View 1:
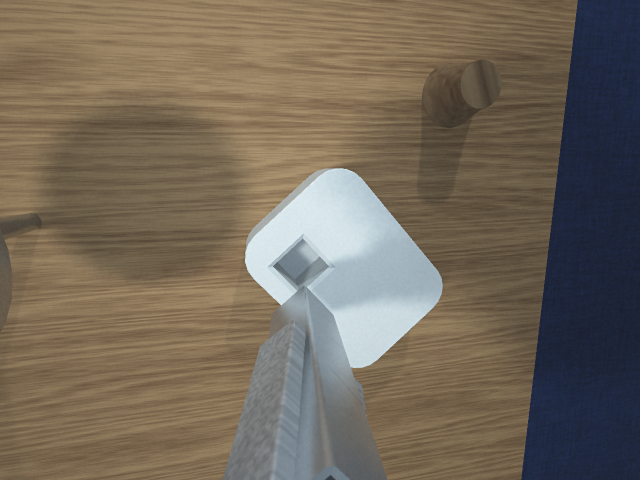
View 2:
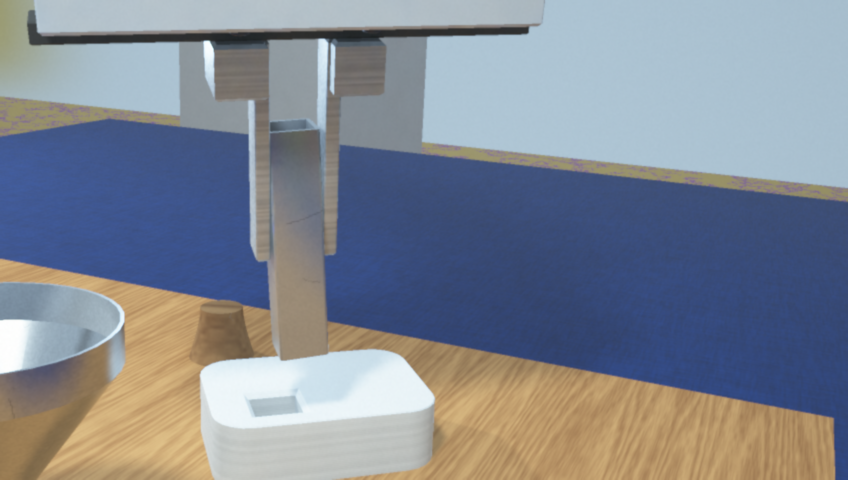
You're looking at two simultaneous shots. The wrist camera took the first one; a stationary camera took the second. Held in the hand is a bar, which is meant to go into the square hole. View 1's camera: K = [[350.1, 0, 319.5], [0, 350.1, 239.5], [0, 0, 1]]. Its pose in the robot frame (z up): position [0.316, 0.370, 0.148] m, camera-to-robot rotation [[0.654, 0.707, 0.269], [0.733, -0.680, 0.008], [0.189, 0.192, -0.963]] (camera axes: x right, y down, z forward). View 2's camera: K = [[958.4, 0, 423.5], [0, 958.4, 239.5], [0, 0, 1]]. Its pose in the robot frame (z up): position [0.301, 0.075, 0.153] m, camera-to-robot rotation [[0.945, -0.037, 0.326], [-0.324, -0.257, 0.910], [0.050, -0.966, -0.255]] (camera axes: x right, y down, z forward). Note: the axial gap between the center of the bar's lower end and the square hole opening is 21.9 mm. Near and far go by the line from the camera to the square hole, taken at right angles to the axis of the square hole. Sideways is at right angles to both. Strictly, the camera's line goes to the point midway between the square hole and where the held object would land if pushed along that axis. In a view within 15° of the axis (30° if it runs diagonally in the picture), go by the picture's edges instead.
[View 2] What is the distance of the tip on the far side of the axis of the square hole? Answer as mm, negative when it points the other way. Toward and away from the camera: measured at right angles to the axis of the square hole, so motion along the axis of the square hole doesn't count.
-7.6

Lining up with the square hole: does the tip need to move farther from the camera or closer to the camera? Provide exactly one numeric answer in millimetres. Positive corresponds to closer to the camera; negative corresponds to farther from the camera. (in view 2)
-7.6

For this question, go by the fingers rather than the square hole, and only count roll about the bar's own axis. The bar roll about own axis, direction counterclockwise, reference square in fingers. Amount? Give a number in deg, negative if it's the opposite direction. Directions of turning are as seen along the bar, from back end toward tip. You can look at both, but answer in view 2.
0

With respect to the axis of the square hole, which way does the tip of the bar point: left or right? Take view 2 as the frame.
right

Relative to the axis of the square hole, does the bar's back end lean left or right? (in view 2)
left

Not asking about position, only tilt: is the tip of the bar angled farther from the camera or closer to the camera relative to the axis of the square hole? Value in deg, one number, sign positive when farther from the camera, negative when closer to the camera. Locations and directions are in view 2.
5

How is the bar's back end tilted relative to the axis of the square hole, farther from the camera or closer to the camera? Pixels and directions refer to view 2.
closer
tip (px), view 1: [302, 316]
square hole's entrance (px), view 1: [302, 267]
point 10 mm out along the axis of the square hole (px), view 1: [306, 275]
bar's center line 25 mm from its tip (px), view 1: [307, 355]
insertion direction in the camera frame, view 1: [-0.19, -0.19, 0.96]
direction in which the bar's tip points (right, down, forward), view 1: [-0.09, -0.18, 0.98]
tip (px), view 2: [300, 347]
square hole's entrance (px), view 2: [276, 402]
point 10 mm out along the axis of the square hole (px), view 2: [276, 373]
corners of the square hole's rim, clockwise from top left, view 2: [248, 394], [295, 390], [304, 410], [256, 415]
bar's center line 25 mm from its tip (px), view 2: [296, 272]
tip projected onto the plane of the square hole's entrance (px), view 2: [298, 412]
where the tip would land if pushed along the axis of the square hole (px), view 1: [294, 293]

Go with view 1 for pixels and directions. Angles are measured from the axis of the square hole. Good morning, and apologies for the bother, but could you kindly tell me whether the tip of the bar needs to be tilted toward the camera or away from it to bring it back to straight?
Toward

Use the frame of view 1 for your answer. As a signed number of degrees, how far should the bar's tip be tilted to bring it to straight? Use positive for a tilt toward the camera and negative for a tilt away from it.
+3°
